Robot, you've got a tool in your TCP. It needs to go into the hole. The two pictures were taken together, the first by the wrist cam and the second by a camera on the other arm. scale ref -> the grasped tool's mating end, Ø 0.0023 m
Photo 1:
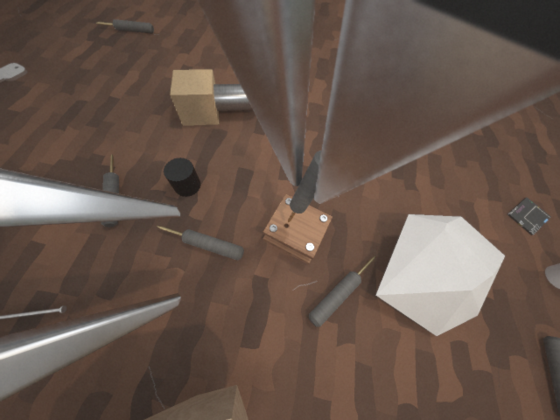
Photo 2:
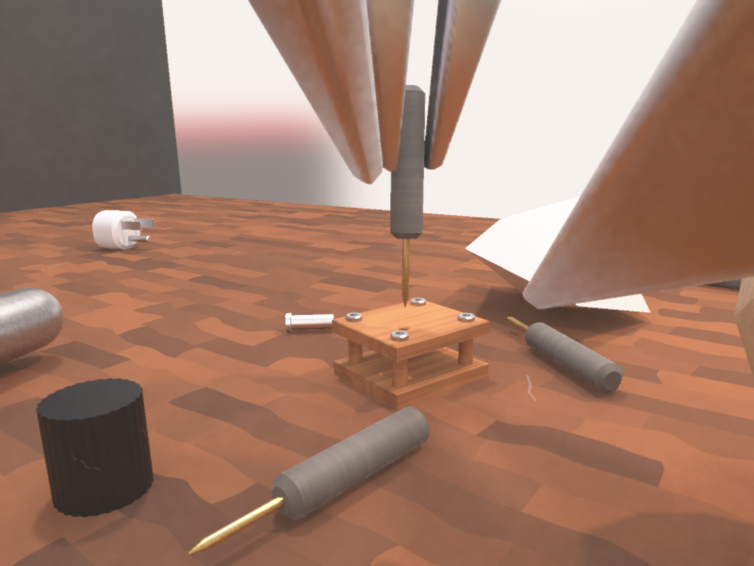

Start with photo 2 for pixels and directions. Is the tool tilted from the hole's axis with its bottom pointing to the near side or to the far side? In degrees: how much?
8.6° to the near side
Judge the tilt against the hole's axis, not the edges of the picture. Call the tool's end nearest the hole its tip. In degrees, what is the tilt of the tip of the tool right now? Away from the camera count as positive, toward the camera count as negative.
-8.6°
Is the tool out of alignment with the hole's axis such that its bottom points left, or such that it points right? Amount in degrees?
1.4° left
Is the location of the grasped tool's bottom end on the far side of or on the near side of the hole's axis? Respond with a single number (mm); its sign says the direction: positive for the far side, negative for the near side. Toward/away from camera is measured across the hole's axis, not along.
0.3
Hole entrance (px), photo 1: (286, 225)
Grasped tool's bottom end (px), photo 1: (288, 222)
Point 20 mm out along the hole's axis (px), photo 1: (289, 213)
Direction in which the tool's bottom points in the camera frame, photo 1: [-0.21, 0.46, 0.86]
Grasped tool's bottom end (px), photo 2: (405, 307)
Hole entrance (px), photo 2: (403, 328)
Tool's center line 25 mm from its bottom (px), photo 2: (406, 229)
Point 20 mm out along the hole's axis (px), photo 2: (402, 268)
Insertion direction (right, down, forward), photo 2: [0.02, 0.97, 0.25]
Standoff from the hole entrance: 6.9 mm
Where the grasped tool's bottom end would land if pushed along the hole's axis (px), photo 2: (405, 328)
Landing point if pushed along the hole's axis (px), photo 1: (287, 226)
